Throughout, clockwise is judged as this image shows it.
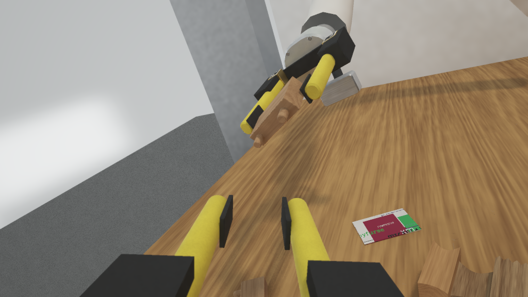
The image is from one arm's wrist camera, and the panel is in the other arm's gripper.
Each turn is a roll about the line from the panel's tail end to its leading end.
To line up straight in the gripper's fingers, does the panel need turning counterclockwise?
no
